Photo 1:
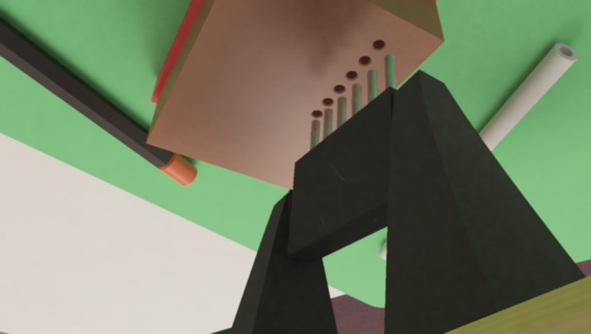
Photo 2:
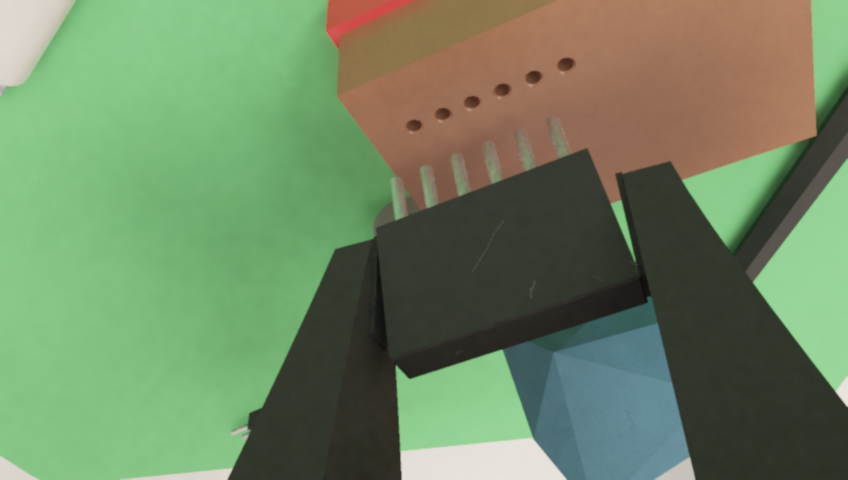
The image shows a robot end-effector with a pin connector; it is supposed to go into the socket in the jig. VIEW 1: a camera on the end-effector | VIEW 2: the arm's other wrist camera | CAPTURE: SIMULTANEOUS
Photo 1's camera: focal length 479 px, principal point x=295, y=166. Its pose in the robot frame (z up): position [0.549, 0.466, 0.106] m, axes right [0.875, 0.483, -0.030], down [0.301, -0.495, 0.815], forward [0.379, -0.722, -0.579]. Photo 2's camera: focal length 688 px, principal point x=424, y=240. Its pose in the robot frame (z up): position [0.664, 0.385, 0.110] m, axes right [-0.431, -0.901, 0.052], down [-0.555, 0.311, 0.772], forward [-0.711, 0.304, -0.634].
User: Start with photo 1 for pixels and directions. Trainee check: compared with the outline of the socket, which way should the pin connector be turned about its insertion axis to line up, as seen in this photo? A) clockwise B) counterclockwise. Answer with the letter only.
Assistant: B
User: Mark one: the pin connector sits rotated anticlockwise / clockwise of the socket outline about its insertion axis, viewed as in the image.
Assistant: clockwise
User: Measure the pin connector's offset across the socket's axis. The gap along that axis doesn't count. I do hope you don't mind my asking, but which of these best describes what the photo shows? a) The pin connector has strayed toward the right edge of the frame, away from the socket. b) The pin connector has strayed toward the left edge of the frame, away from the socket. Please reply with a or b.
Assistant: a
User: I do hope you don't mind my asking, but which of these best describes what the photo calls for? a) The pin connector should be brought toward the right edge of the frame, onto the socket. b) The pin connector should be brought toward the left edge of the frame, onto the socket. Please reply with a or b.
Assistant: b
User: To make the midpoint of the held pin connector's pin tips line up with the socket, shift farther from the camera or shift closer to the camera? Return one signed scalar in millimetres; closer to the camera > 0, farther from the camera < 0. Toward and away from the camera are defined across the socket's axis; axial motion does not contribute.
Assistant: -5
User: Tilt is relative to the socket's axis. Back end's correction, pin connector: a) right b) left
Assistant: a
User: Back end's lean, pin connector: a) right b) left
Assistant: b
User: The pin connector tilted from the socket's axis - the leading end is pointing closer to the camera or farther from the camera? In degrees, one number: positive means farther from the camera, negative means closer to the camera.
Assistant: -3
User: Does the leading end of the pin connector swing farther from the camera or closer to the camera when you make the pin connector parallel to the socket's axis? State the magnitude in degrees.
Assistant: 3° farther
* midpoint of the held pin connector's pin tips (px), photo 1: x=349, y=93
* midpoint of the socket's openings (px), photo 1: x=345, y=82
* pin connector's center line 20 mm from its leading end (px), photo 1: x=348, y=173
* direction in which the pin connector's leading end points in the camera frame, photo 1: [0.07, -0.85, 0.52]
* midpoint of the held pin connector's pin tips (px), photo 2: x=472, y=151
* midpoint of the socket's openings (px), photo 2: x=487, y=97
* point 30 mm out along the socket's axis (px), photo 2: x=513, y=247
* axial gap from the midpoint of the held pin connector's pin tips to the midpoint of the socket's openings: 8 mm
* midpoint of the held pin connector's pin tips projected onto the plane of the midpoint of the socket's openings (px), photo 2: x=467, y=117
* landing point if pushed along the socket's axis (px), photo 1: x=348, y=67
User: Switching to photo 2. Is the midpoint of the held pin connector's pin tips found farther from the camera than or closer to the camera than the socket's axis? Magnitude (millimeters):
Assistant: 3 mm farther
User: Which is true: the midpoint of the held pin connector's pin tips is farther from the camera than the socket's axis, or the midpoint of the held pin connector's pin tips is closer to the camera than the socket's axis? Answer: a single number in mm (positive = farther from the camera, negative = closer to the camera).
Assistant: 3
